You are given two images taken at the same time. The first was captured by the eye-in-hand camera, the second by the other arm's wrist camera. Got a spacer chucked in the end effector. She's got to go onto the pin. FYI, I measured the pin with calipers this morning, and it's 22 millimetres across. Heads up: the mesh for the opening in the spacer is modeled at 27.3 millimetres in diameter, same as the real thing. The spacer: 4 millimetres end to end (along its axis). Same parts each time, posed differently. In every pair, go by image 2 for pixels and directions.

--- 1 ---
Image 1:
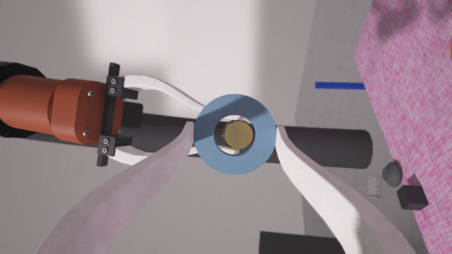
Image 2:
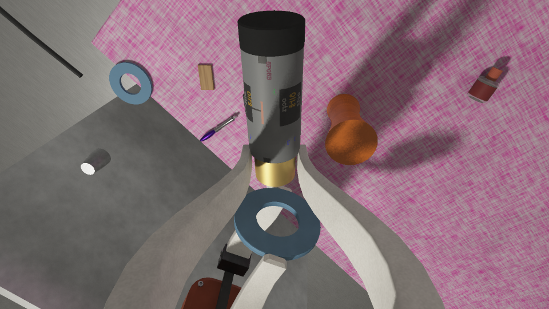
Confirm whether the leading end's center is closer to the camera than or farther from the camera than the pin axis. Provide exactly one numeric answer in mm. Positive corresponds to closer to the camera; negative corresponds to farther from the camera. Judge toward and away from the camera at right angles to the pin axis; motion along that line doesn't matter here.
4.4

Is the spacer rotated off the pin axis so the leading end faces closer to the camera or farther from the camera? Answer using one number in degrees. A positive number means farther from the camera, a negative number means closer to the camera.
1
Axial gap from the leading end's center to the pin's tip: 32.9 mm

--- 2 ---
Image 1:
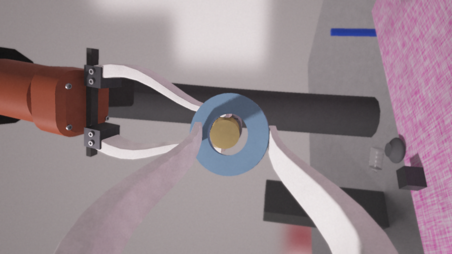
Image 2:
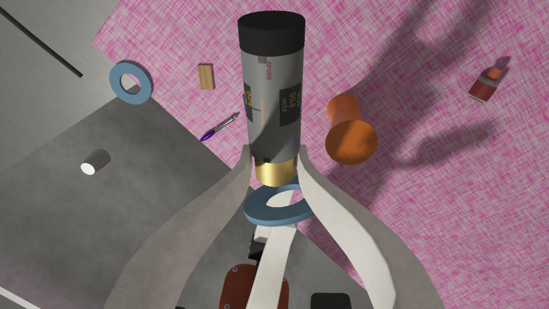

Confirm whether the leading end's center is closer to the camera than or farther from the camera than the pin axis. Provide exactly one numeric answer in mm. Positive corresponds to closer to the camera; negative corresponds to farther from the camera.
-3.1

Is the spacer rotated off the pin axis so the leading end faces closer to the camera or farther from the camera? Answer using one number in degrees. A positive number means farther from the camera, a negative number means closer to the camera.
18
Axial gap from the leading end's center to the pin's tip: 20.6 mm

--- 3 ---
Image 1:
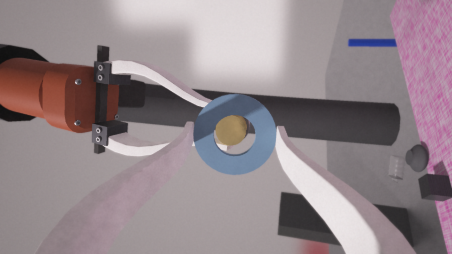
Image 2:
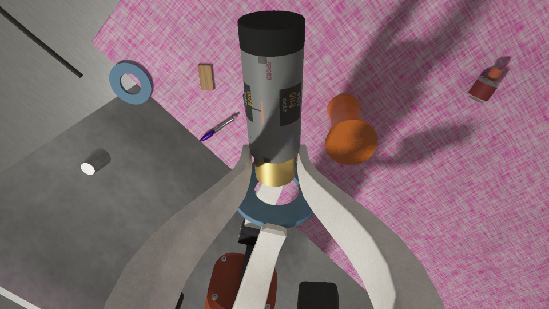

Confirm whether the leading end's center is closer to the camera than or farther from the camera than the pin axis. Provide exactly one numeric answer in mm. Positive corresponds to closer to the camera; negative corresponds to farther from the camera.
-3.9

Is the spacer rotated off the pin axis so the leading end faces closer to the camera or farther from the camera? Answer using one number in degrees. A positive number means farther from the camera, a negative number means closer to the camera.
-4
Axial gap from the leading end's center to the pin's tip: 14.6 mm
